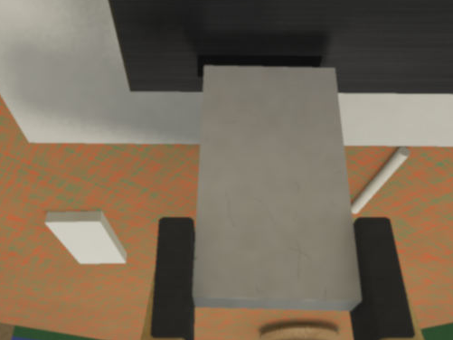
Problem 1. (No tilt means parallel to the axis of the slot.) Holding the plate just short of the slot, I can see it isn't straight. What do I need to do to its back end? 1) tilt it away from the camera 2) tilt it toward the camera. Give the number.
2
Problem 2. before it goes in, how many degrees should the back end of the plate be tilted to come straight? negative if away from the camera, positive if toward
+2°
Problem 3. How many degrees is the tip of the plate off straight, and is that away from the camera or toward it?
2°, toward the camera
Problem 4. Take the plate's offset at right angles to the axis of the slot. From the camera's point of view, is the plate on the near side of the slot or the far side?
The near side.
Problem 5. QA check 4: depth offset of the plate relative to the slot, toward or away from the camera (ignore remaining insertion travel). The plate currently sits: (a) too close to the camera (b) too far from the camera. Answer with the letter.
a
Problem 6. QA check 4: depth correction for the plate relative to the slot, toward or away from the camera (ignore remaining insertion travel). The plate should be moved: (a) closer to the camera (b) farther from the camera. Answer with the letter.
b
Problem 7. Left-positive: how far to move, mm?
2.2 mm
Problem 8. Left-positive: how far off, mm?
-2.2 mm
